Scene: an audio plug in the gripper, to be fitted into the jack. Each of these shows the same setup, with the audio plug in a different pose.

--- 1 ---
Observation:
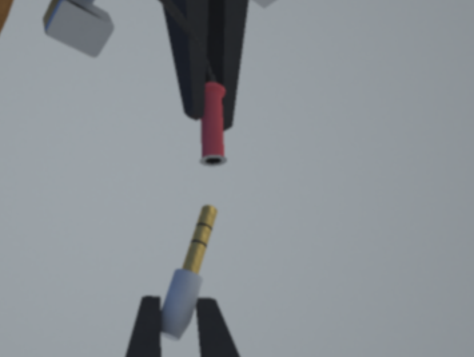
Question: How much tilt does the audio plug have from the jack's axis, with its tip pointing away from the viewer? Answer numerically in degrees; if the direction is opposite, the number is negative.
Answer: 12
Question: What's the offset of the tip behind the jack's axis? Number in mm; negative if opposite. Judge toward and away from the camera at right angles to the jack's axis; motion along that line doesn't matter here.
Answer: -2.7
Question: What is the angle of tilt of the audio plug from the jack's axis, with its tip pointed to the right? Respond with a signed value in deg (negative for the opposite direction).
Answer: 17
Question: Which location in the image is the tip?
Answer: (210, 207)

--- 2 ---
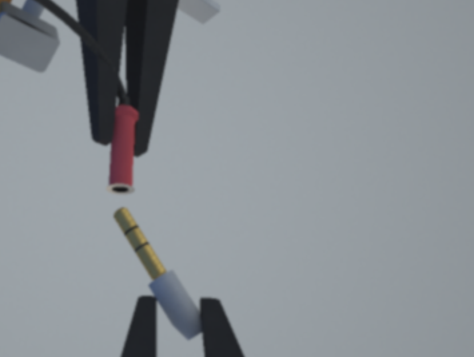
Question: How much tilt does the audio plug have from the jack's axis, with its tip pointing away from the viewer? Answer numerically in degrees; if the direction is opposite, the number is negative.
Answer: 1
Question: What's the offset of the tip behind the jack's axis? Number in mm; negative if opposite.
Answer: 0.1
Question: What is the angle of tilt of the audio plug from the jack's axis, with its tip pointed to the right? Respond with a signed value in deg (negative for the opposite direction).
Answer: -33
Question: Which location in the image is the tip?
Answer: (119, 210)

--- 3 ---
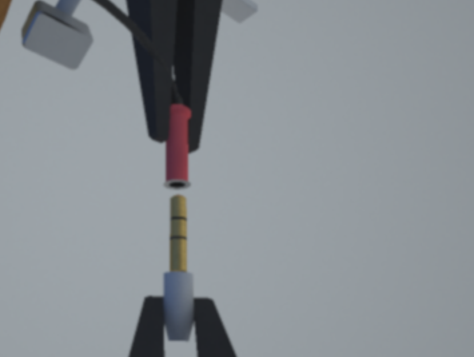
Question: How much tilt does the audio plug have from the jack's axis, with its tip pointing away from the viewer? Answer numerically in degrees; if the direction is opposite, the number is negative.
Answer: 0
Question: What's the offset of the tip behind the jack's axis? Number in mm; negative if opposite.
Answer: -8.9
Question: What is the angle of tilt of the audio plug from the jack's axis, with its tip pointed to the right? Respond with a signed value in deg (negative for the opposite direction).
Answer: 0
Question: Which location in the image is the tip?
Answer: (178, 196)

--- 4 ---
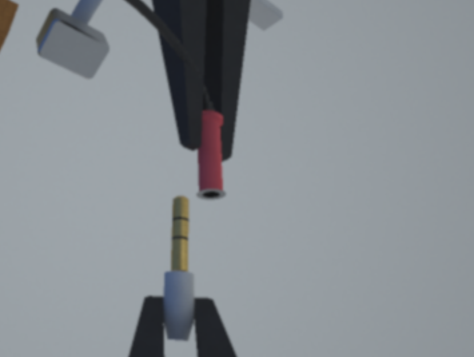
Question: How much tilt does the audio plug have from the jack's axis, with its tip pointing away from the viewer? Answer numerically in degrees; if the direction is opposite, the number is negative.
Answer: 0
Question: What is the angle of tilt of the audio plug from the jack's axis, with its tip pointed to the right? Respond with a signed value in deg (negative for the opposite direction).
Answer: 2
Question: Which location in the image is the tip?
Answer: (180, 197)

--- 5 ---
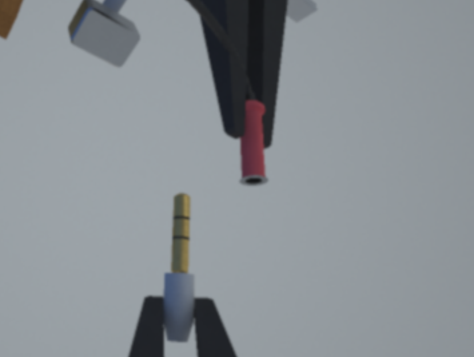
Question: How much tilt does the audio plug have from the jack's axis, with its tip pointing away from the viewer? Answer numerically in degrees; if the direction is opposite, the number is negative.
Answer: -4
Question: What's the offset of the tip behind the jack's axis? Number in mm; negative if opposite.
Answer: -17.1
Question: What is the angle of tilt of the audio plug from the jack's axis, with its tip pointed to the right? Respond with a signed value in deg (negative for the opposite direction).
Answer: 2
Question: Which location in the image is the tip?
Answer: (182, 195)

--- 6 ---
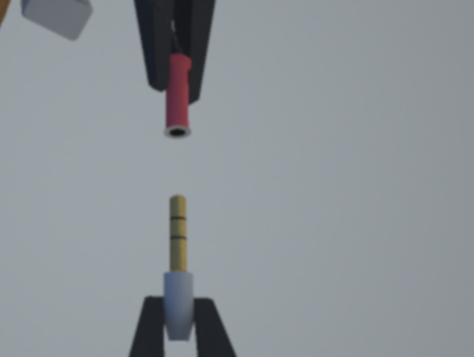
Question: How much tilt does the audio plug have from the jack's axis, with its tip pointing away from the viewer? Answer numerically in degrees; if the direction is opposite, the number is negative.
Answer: 0
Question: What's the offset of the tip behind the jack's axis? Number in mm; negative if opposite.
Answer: 0.0
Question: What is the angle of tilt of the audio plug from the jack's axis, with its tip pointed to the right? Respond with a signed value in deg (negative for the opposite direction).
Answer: 0
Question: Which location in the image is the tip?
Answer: (177, 196)

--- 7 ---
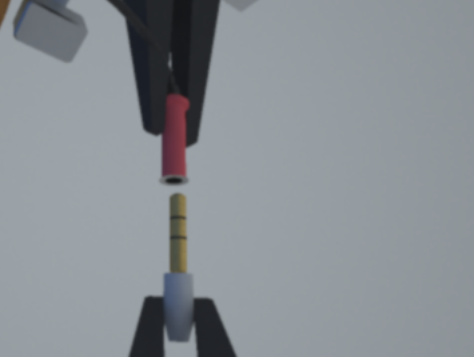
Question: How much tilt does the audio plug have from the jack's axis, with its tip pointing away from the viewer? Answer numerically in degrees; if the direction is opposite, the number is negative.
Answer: -4
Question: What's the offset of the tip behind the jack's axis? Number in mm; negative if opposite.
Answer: 1.4
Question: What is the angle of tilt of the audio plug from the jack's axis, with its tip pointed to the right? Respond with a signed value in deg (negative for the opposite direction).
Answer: 0
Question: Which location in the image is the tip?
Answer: (177, 194)

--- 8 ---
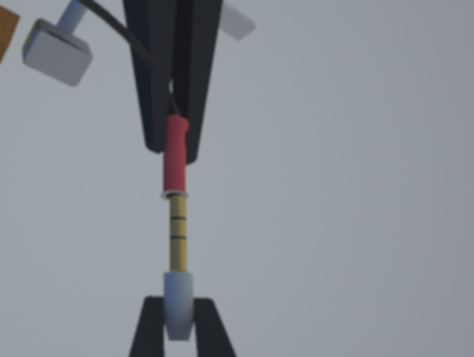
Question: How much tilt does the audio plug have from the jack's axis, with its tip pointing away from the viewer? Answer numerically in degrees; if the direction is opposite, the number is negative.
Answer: -3
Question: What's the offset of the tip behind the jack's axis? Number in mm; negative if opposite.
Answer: -7.3
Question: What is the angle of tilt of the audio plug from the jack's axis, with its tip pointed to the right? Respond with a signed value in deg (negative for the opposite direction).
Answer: 0
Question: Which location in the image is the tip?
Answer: (177, 196)
